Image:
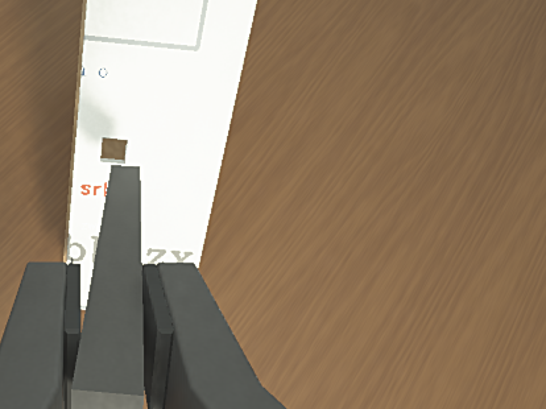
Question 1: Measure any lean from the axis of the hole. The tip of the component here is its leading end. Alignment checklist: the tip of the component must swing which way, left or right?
left
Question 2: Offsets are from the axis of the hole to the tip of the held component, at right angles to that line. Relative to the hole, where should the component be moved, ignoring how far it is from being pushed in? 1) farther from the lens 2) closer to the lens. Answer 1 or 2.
2
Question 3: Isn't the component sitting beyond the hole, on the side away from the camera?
Yes
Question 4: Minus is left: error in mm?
2 mm
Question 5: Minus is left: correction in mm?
-2 mm
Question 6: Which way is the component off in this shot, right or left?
It's off to the right.
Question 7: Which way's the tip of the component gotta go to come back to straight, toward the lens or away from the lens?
Toward
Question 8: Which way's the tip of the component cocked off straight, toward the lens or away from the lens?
Away
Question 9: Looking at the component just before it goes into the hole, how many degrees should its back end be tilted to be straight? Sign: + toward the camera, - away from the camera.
-1.9°
